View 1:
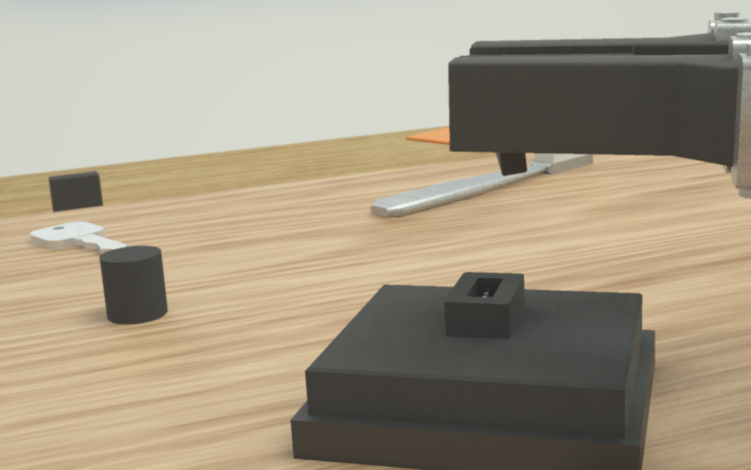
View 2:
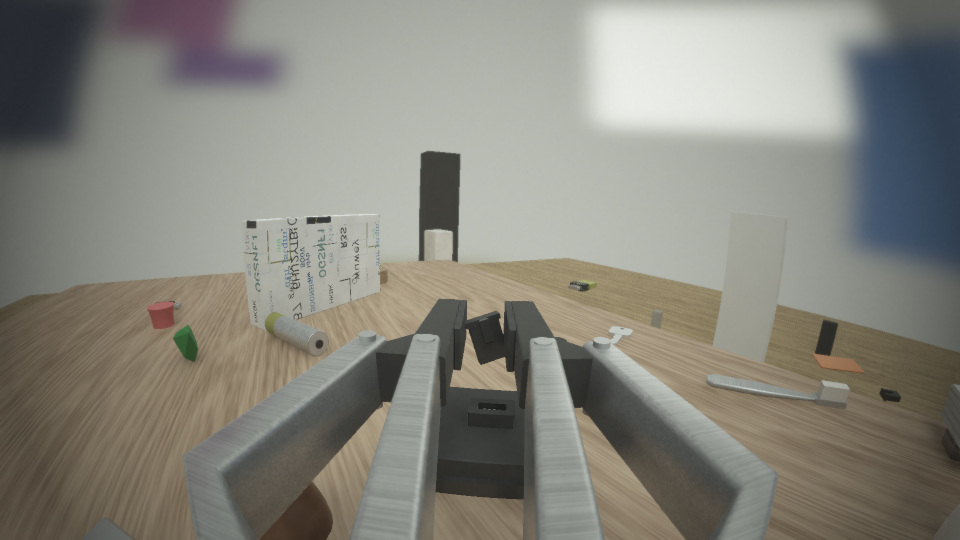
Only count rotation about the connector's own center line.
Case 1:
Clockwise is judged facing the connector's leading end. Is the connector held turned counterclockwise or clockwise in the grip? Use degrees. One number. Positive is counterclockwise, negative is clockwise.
-12

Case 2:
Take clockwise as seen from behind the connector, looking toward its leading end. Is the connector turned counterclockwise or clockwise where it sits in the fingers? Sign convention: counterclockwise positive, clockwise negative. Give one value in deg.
+12

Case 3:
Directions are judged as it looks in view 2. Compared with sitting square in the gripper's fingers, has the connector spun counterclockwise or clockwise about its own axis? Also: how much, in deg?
Counterclockwise, 12 deg
